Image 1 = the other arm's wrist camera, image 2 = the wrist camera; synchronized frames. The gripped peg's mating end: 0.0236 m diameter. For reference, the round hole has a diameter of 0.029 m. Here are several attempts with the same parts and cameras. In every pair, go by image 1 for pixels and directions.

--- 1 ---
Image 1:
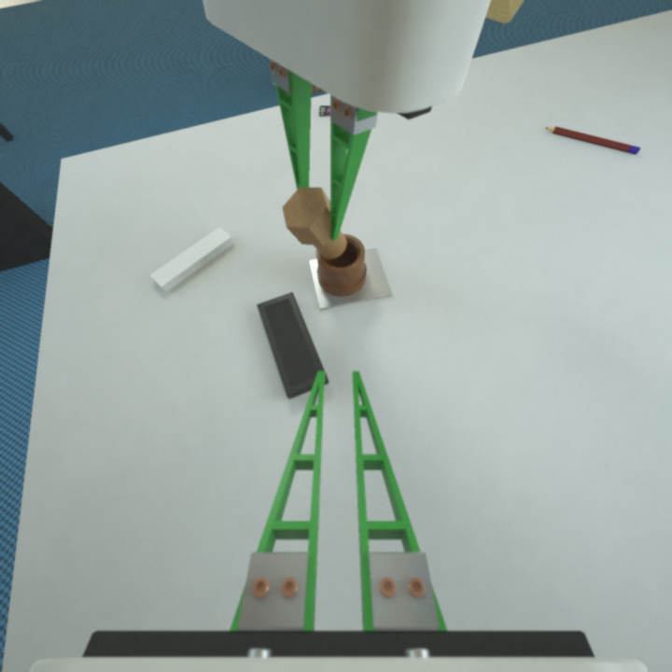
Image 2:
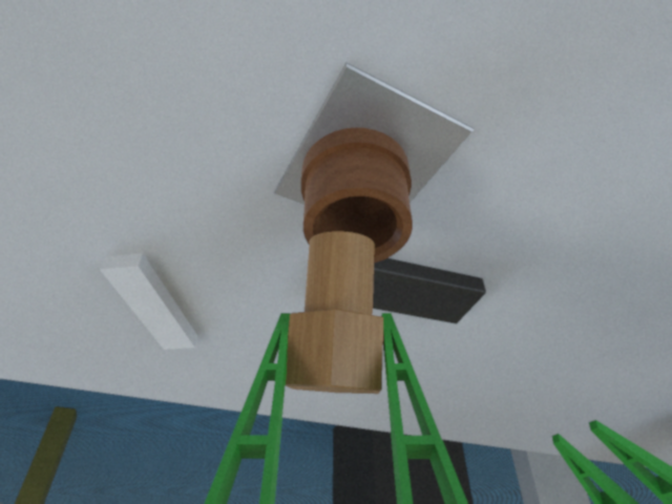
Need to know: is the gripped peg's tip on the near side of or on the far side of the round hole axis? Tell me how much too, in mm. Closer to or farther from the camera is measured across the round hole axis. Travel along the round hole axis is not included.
Far side, 3.1 mm
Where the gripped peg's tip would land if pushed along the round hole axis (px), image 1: (333, 249)
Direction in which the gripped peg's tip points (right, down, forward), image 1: [0.36, 0.25, 0.90]
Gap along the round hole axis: 4.5 mm

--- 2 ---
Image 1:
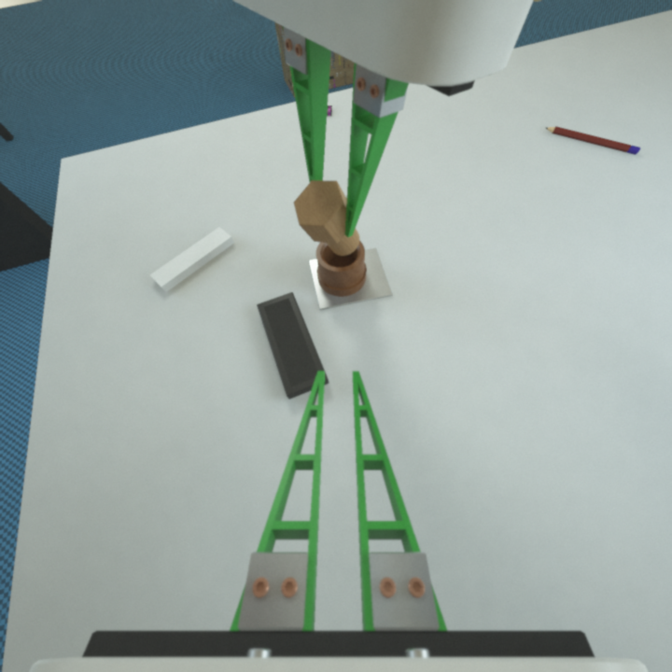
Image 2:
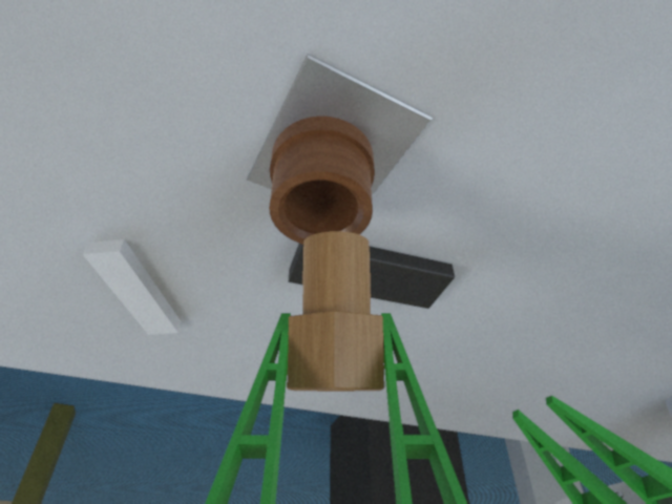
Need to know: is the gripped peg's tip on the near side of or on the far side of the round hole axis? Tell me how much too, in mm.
Near side, 4.4 mm
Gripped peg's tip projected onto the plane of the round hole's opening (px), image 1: (345, 255)
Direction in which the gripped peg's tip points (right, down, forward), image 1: [0.35, 0.20, 0.92]
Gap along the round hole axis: 16.5 mm

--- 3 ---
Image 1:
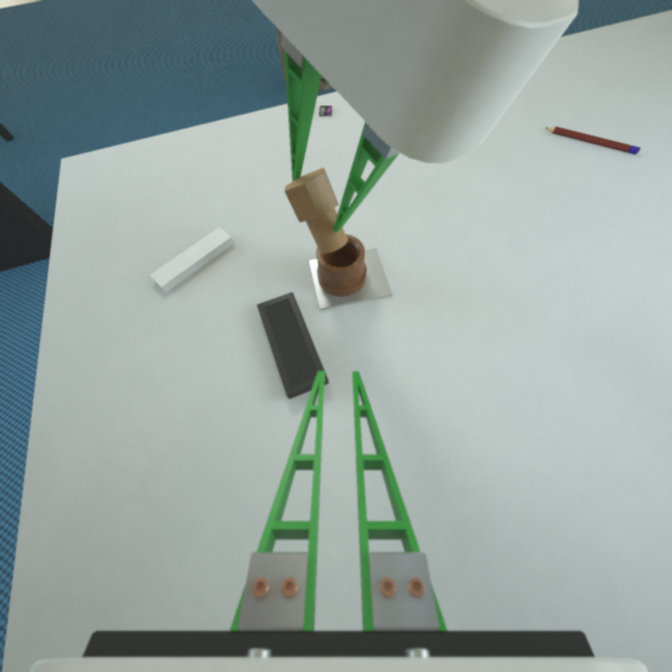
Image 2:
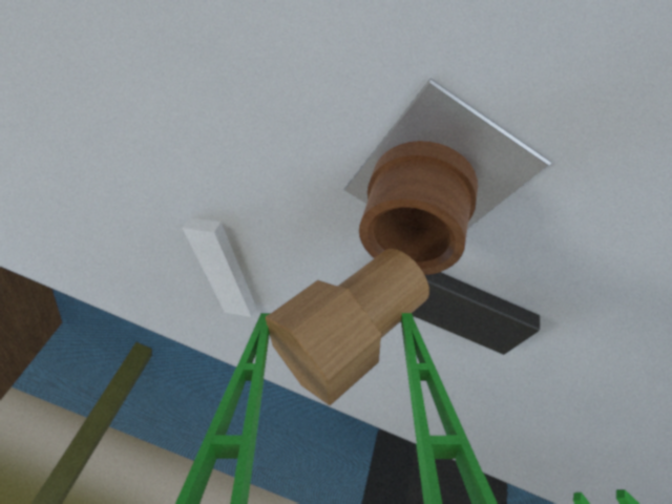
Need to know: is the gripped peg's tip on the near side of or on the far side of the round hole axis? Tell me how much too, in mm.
Near side, 4.3 mm
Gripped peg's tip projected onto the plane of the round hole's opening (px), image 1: (334, 256)
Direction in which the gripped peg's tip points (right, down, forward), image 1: [0.38, 0.74, 0.55]
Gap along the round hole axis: 12.5 mm

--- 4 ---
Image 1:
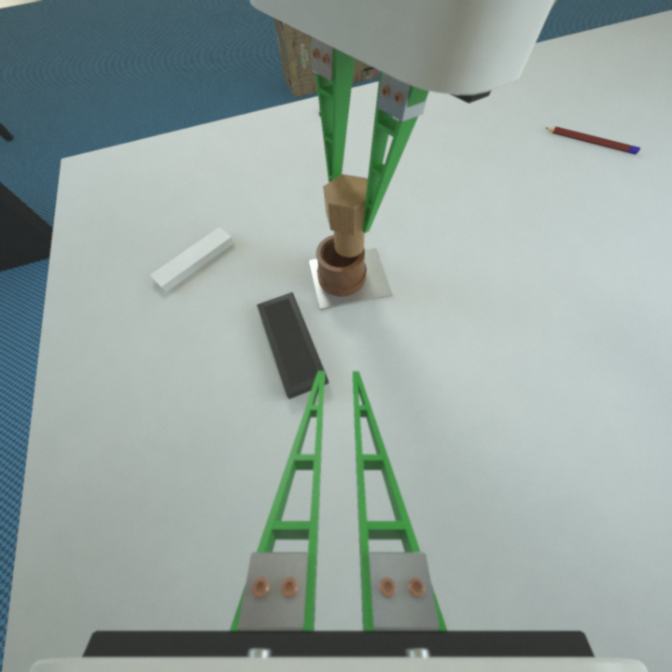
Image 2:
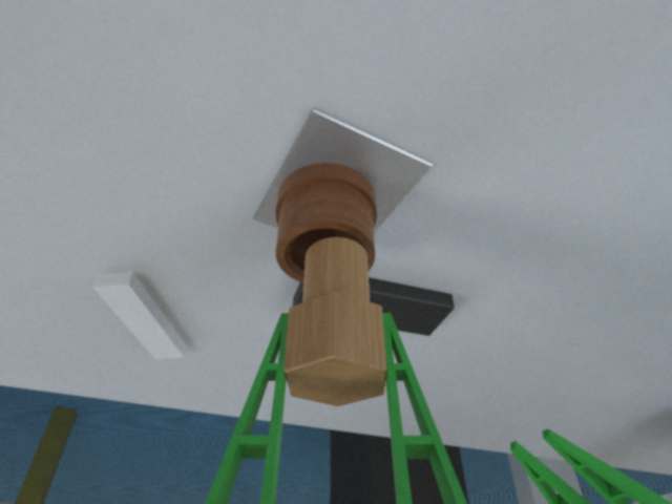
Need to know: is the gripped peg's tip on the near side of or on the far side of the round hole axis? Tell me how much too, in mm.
Far side, 0.5 mm
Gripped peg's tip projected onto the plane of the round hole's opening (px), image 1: (349, 250)
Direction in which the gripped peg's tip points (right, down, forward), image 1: [0.05, 0.47, 0.88]
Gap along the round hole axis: 6.2 mm

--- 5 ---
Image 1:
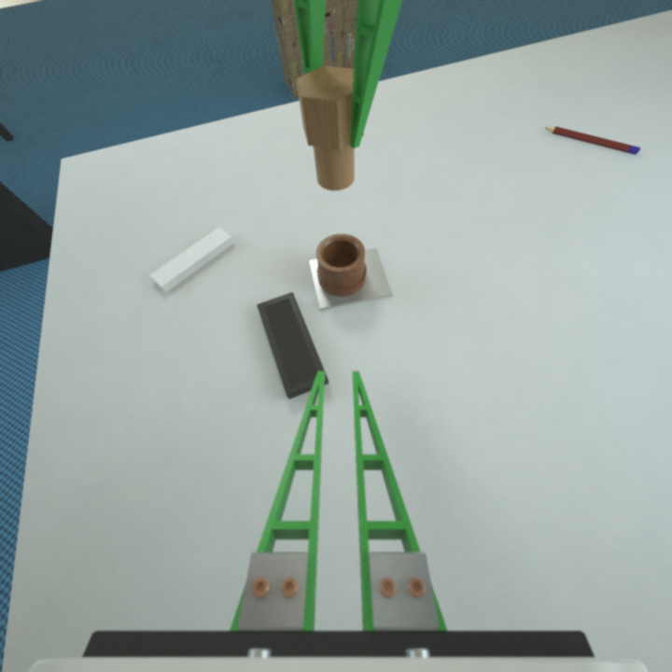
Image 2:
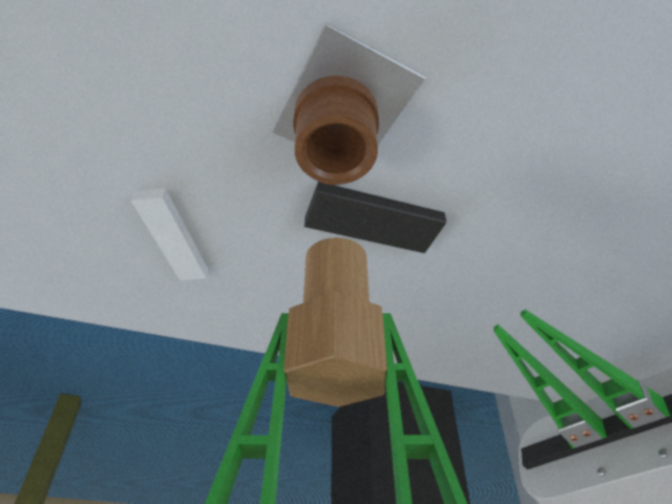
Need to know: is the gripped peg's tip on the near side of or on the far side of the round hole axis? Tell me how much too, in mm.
0.0 mm
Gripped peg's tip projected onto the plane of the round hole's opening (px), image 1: (340, 251)
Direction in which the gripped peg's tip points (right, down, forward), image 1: [0.05, 0.47, 0.88]
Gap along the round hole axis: 67.0 mm
